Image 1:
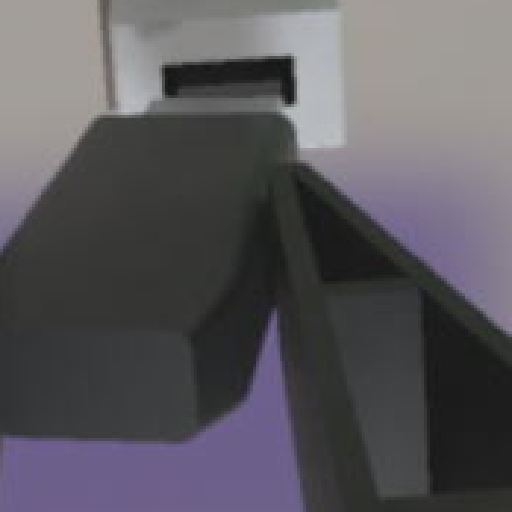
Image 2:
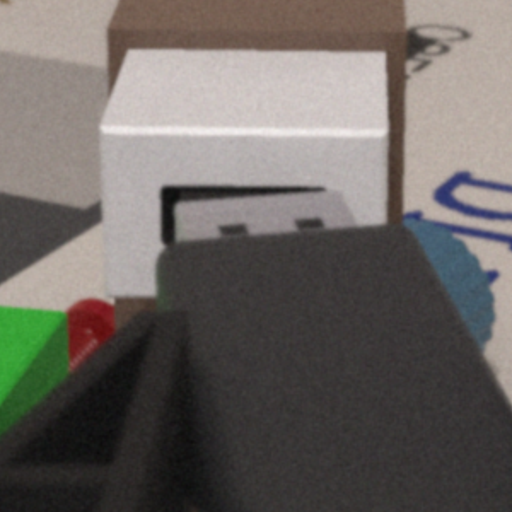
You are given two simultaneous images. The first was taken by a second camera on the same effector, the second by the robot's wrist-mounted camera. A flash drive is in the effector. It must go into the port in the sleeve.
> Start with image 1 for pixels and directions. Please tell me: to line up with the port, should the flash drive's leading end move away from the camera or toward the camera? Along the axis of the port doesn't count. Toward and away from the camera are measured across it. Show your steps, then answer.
Image 1: leading end at (218, 120), port at (229, 85)
Image 2: leading end at (259, 224), port at (244, 216)
Let g be the gap along the axis, d the offset away from image 1's camera, and s the offset to the right in image 1
s ≈ -1.5 mm
In image 1 it looks 3.0 mm out along the axis: 0.33 g + 0.95 d + 0.01 s = 3.0
In image 2 it looks 0.4 mm out along the axis: 0.38 g - 0.9 d + 0.21 s = 0.4
Solving: g = 5.2 mm, d = 1.4 mm
=> toward
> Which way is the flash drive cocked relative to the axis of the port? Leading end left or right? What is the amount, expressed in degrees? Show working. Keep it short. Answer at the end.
Leading end at (218, 120)
30 mm back along its center line: (151, 257)
If it were straight, that would be at (238, 265)
The difference has a component of 84.2 px left
At about 13.95 px/mm, that's 84.2 / 13.95 = 6.0 mm
Its tail end leans asin(6.0 / 30) = 12° that way, so its leading end points right
=> right, 12°
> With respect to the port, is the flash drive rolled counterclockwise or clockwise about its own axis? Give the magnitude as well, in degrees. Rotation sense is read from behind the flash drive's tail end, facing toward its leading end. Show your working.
Across its leading end, its midline runs from (152, 121) to (284, 119)
Matched to the port, that would run from (152, 120) to (285, 120)
So it's rolled about 1° counterclockwise
=> counterclockwise, 1°
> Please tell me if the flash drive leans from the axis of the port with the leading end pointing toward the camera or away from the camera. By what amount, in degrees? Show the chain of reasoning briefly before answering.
Leading end at (218, 120)
30 mm back along its center line: (151, 257)
If it were straight, that would be at (238, 265)
The difference has a component of 17.1 px toward the camera
At about 12.93 px/mm, that's 17.1 / 12.93 = 1.3 mm
Its tail end leans asin(1.3 / 30) = 2° that way, so its leading end points away from the camera
=> away, 2°
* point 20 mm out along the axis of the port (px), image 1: (242, 165)
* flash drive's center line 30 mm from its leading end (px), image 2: (340, 430)
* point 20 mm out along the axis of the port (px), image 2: (226, 332)
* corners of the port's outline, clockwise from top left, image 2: (159, 184), (328, 186), (327, 248), (160, 246)
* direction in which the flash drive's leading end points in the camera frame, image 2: [-0.20, -0.32, 0.92]
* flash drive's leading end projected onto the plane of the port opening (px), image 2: (262, 197)
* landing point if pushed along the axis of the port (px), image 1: (215, 101)
